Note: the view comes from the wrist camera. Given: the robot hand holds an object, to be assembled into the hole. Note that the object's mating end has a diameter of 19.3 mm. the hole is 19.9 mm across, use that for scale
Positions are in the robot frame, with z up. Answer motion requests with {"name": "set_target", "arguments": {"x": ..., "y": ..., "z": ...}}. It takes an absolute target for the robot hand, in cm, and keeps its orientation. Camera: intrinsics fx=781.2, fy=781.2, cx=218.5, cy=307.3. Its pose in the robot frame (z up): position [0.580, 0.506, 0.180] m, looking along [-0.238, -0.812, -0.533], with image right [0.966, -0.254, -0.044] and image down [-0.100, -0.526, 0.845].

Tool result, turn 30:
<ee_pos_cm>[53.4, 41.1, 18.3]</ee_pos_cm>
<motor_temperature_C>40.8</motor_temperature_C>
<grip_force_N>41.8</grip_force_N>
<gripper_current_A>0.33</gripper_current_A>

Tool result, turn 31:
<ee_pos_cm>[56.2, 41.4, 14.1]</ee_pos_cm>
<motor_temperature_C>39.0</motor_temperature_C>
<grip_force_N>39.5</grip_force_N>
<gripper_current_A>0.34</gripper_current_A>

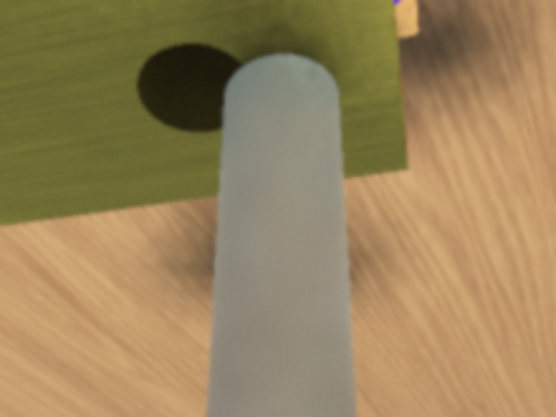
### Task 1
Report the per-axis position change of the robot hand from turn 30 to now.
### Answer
[2.8, 0.3, -4.2]
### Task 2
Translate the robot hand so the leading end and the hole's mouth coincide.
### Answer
{"name": "set_target", "arguments": {"x": 54.8, "y": 41.8, "z": 14.1}}
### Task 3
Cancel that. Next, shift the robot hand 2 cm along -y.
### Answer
{"name": "set_target", "arguments": {"x": 56.2, "y": 39.4, "z": 14.1}}
